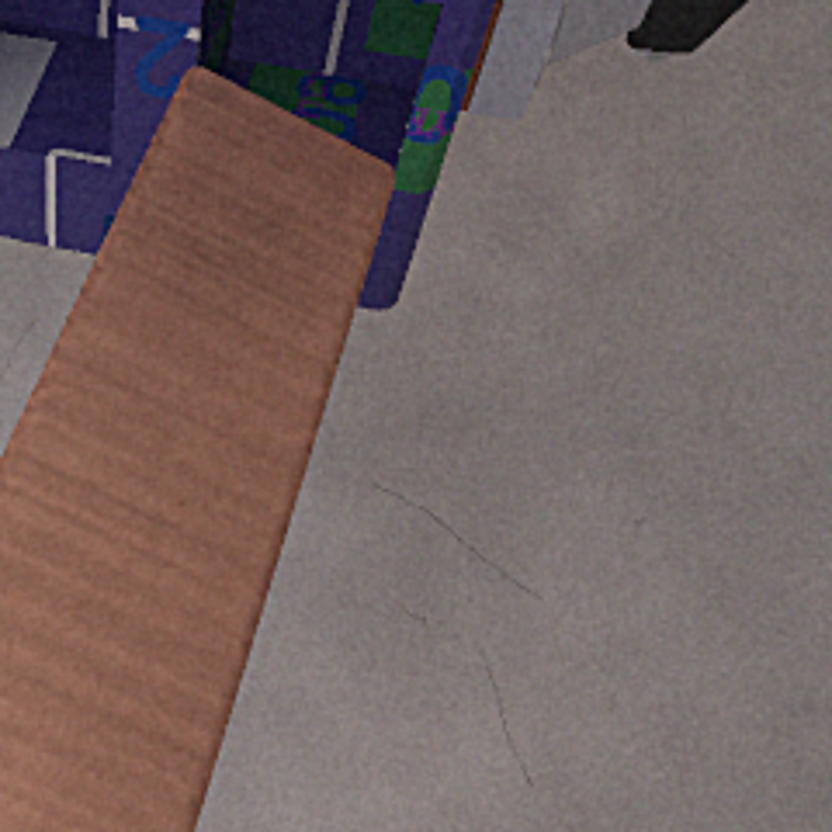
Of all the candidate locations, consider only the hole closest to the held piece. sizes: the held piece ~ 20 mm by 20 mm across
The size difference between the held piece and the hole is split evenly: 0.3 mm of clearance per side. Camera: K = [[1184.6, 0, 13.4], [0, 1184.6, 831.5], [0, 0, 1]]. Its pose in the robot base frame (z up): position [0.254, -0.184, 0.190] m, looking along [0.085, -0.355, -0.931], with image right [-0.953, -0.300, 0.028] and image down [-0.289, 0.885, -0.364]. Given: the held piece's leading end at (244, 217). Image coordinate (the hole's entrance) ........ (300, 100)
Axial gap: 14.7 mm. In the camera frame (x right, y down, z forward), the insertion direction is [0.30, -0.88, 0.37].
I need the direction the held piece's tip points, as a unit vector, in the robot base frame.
[-0.03, -0.99, -0.10]
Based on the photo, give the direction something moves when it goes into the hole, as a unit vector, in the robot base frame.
[0.00, -1.00, -0.02]
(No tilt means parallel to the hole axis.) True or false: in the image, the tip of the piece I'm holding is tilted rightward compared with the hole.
True
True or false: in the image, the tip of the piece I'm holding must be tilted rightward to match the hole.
False
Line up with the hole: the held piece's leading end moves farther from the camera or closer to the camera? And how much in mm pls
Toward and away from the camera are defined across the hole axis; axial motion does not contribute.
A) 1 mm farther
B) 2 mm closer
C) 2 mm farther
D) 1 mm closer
B
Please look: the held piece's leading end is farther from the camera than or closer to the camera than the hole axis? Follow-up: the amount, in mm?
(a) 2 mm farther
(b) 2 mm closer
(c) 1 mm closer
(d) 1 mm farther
a
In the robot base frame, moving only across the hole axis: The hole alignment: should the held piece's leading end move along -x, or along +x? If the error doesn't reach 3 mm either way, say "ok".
ok
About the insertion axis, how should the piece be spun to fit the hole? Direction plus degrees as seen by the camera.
CCW 16°
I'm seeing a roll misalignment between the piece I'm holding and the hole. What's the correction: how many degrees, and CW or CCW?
16° CCW
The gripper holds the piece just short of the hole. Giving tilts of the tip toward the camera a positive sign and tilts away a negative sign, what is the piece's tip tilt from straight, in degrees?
-5°
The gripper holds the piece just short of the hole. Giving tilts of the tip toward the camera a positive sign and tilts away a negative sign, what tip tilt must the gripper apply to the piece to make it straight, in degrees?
+5°
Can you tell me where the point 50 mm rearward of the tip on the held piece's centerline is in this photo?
(78, 636)
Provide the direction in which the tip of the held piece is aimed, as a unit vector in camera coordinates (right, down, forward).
[0.32, -0.83, 0.45]
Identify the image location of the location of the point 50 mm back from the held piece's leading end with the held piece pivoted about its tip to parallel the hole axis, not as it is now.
(93, 674)
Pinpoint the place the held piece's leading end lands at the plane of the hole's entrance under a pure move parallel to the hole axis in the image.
(279, 111)
